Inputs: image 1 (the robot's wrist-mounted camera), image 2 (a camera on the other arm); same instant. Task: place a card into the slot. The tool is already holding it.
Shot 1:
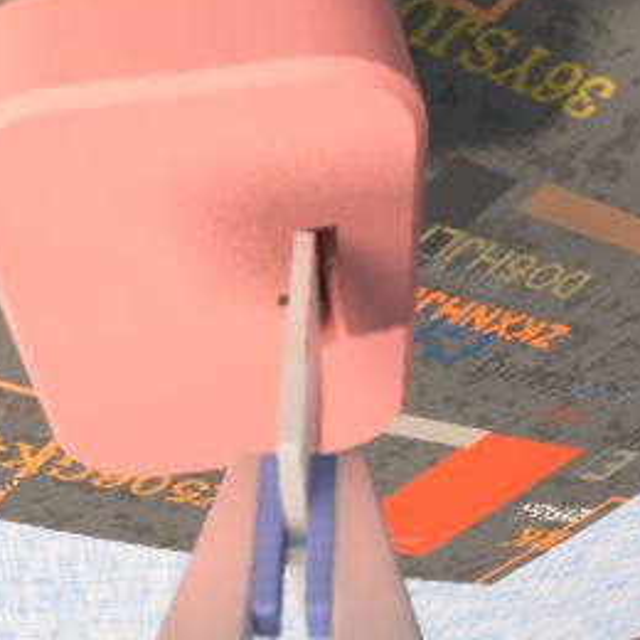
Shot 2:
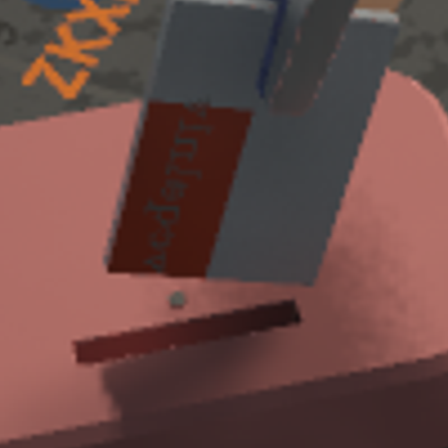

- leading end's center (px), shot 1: (309, 320)
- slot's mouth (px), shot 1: (325, 293)
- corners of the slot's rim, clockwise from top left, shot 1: (307, 230), (337, 225), (340, 347), (314, 351)
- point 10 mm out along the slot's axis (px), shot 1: (340, 365)
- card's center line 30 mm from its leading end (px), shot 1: (298, 521)
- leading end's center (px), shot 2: (209, 275)
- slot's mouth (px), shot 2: (186, 332)
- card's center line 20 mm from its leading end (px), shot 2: (256, 112)
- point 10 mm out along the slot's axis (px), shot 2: (183, 270)
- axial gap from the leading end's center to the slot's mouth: 5.5 mm
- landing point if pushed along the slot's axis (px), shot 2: (210, 309)
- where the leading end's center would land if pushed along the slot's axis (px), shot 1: (301, 280)

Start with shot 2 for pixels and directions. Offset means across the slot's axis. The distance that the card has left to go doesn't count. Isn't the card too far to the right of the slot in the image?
Yes

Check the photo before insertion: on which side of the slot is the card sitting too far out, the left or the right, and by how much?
The right, 2.8 mm

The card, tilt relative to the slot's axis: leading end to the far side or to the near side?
near side

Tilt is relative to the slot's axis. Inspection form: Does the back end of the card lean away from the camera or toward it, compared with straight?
The back end leans 14° away from the camera.

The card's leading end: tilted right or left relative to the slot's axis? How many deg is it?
left, 16°

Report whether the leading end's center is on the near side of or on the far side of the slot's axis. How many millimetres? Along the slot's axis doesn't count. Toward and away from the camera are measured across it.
far side, 3.2 mm

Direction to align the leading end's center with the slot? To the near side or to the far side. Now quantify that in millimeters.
near side, 3.2 mm

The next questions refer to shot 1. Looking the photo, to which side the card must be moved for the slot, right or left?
Right

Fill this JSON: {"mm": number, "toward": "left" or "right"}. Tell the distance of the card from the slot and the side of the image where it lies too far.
{"mm": 2.3, "toward": "left"}
